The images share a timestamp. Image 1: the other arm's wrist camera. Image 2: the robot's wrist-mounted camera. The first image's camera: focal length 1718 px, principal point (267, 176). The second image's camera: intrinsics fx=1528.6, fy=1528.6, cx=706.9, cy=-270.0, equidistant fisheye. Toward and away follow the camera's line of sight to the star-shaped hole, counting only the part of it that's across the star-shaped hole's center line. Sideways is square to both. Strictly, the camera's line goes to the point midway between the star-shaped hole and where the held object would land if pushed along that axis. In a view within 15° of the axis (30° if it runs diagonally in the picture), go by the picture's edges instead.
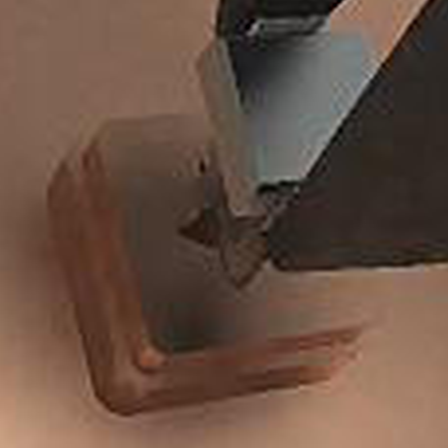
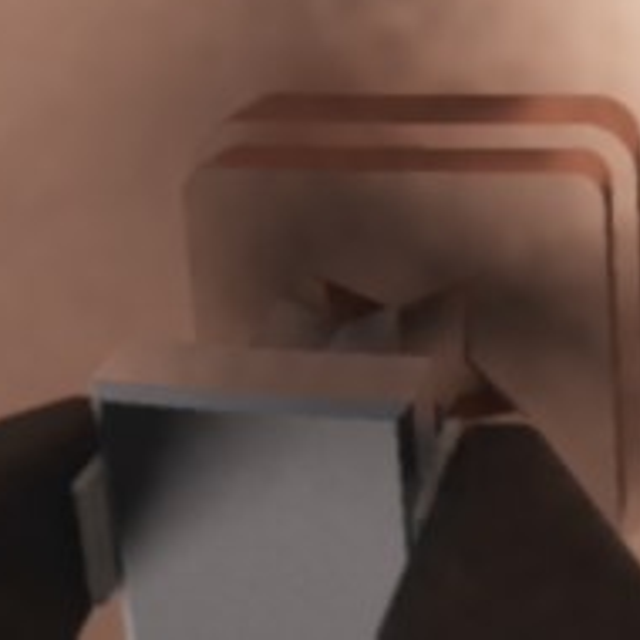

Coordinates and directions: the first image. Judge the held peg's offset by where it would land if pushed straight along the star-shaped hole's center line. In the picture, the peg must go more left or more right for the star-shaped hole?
More right
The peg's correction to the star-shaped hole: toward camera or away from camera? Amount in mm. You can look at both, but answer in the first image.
Toward camera, 3 mm.
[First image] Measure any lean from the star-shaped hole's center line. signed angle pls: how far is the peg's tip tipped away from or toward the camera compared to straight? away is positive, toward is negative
+2°
